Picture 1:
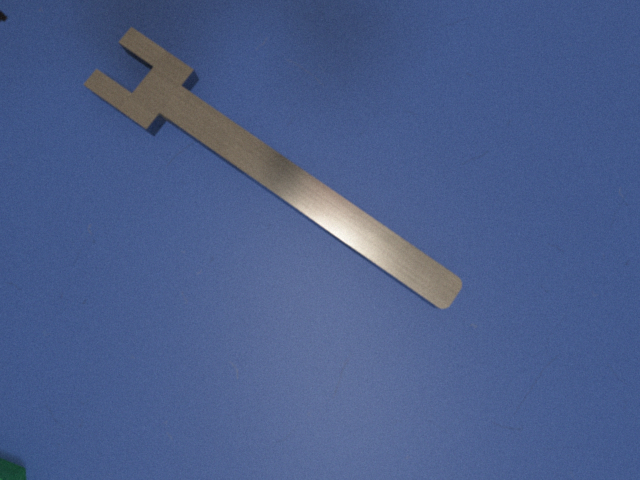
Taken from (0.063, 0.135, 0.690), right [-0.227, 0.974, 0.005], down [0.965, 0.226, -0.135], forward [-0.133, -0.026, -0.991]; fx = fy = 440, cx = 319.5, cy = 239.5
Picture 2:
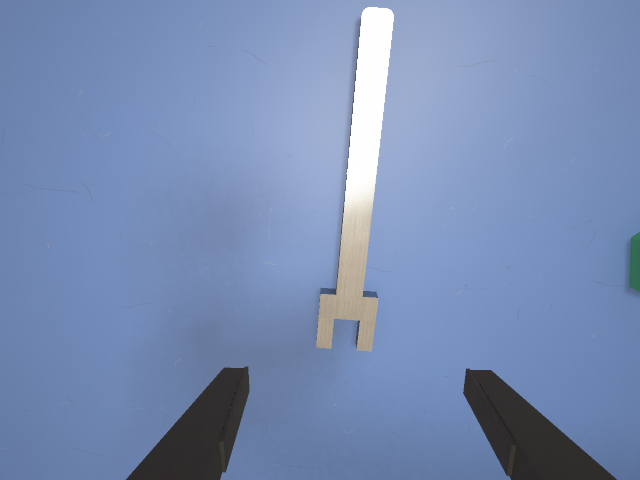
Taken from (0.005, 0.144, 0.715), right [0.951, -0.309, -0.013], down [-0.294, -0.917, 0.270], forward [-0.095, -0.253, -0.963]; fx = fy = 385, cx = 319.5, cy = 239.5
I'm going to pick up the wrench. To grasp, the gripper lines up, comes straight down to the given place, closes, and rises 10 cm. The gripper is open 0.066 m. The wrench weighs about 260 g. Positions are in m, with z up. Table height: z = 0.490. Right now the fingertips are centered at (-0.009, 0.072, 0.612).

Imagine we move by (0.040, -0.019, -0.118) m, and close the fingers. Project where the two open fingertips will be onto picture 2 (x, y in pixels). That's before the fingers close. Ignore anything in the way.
(358, 266) and (468, 267)

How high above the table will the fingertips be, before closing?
0.005 m

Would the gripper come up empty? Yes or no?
Yes

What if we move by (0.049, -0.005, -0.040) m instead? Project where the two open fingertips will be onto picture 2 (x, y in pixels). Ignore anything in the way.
(386, 294) and (553, 296)

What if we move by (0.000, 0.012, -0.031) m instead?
(253, 302) and (429, 303)
